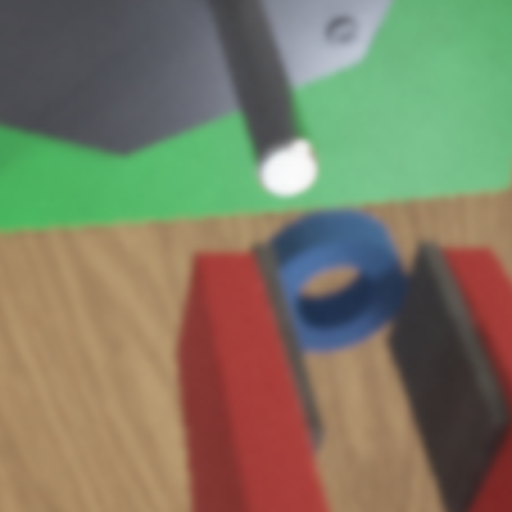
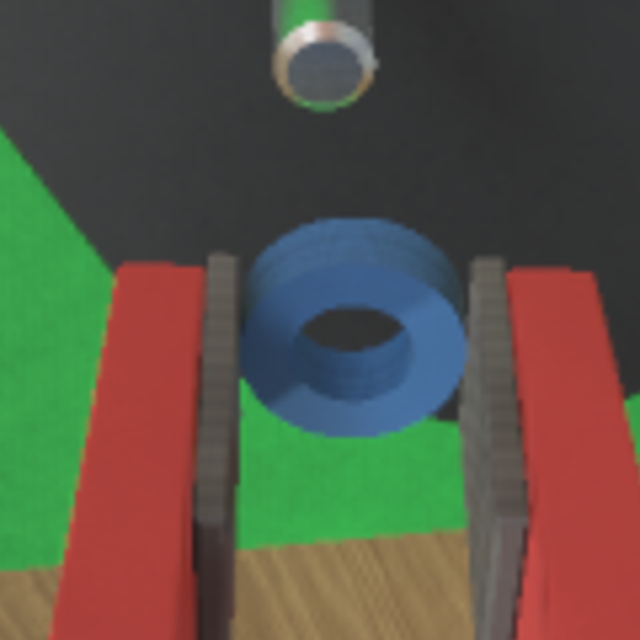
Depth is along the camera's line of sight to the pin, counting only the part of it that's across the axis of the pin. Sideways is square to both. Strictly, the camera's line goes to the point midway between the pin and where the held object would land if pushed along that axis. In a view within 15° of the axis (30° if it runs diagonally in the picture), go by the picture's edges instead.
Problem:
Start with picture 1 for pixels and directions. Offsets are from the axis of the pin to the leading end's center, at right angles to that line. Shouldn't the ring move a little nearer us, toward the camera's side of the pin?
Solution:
No
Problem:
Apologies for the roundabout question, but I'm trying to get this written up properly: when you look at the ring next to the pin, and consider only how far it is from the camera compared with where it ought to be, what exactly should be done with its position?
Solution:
Move it farther from the camera
